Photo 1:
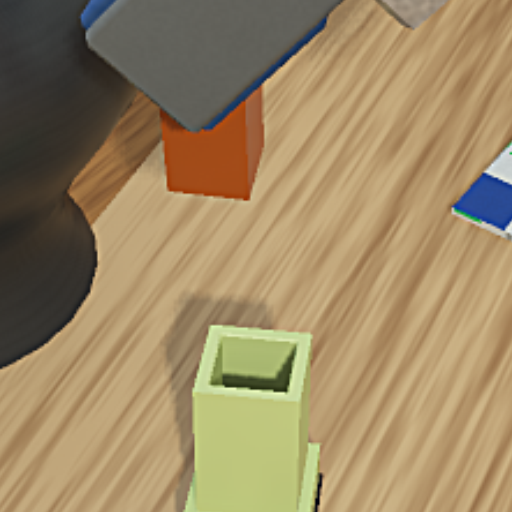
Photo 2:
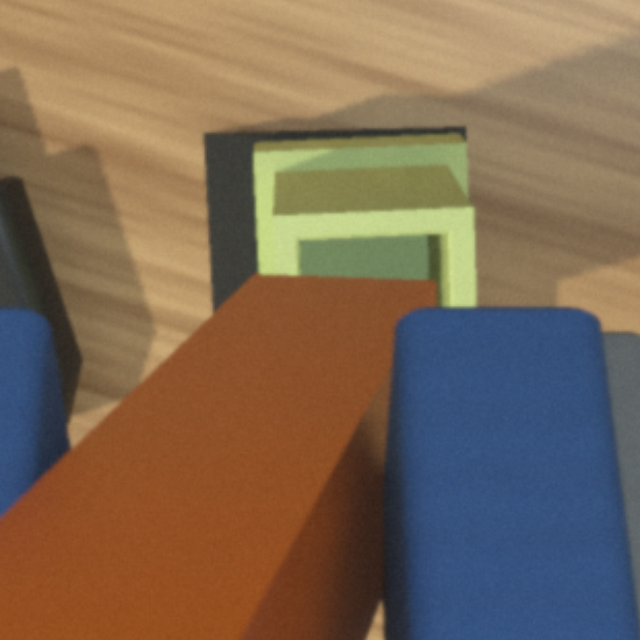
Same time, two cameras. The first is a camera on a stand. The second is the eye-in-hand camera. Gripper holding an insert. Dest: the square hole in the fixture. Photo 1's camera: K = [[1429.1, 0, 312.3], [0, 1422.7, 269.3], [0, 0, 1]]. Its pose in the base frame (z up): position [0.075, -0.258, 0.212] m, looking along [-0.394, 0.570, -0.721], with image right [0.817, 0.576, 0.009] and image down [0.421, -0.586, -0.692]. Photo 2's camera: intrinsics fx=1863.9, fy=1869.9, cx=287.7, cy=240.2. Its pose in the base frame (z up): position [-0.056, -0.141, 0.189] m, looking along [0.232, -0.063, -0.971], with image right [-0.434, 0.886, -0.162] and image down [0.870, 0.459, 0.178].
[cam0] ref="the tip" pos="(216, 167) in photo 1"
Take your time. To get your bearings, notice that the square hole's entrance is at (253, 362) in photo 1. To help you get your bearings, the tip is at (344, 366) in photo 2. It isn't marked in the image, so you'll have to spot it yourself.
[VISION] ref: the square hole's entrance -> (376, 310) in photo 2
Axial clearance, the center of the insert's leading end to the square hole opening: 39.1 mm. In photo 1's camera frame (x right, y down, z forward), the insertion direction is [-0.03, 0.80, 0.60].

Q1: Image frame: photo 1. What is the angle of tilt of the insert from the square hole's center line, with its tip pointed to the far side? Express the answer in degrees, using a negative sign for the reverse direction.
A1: 11
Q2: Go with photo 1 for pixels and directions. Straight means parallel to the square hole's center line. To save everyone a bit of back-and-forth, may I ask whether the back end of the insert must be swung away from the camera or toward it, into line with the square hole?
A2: Away
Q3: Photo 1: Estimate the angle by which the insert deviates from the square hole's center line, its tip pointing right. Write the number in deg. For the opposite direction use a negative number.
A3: 2
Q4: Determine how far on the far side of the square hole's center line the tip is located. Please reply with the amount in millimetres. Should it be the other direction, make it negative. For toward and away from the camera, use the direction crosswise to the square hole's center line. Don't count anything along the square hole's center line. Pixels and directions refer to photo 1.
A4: -2.9
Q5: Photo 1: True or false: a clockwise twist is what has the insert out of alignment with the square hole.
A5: True
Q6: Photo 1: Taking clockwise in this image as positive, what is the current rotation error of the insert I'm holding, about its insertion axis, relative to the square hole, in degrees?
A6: +3°
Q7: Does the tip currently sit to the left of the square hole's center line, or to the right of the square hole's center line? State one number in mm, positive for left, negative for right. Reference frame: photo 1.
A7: 5.4
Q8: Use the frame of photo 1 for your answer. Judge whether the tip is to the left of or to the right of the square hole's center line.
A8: left
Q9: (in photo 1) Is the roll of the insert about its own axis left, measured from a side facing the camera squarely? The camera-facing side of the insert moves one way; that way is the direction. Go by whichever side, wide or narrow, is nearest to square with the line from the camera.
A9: yes
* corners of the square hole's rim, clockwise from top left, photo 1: (221, 334), (297, 341), (287, 391), (208, 384)
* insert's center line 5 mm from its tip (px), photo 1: (215, 141)
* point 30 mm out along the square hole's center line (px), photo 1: (254, 208)
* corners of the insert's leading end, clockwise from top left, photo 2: (254, 273), (437, 280), (434, 460), (255, 450)
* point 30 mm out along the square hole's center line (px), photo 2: (397, 402)
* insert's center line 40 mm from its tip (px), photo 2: (198, 594)
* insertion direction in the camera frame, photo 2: [0.00, -0.17, 0.98]
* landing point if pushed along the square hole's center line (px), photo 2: (330, 254)
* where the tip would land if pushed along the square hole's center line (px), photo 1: (219, 374)
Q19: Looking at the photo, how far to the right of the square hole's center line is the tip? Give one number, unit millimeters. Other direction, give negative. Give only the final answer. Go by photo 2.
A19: -3.9
